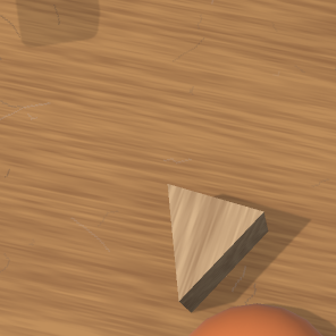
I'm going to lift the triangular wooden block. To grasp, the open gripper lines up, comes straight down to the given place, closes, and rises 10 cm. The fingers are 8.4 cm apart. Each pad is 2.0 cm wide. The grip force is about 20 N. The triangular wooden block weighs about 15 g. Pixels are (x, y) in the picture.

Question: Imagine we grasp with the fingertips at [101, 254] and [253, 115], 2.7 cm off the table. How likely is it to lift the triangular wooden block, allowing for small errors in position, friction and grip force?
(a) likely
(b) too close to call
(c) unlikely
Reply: b
